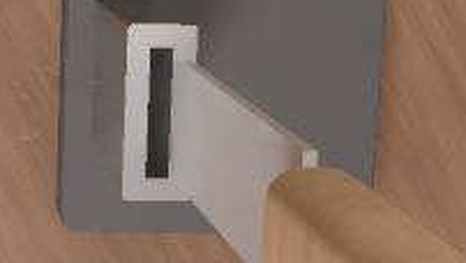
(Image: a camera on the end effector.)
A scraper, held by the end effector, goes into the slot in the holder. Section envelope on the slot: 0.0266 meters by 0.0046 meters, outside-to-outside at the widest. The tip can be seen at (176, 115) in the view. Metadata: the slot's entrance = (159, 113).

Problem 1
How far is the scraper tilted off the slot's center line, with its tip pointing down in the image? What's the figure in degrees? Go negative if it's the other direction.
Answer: -1

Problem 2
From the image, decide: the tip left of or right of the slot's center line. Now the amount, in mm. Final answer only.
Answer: Right, 3.1 mm

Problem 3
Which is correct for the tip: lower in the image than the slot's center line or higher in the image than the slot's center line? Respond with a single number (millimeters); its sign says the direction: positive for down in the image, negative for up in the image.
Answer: 0.0
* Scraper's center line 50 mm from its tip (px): (259, 192)
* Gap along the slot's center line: 1.9 mm
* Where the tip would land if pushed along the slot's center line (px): (174, 113)
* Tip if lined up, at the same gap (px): (161, 115)
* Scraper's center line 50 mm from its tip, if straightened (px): (245, 185)
